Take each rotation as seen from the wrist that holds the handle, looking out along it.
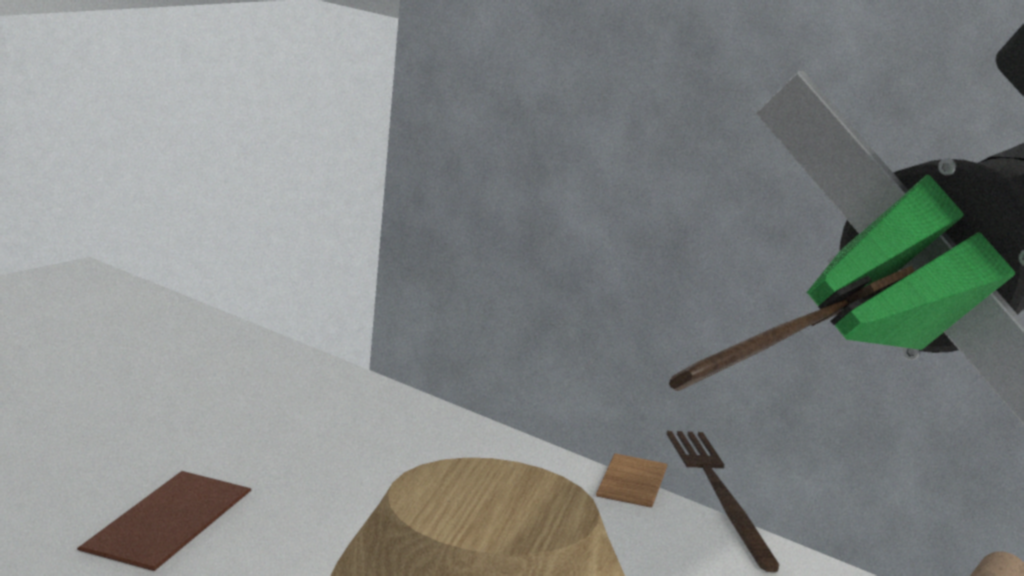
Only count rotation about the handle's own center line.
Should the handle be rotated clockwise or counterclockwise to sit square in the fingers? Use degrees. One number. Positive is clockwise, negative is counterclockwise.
10
